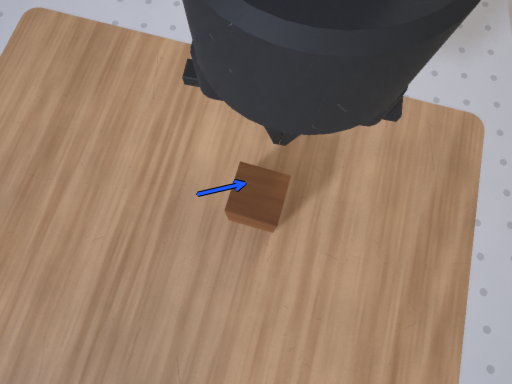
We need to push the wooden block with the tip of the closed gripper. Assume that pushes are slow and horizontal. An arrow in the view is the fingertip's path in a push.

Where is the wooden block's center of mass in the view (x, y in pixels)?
(257, 199)
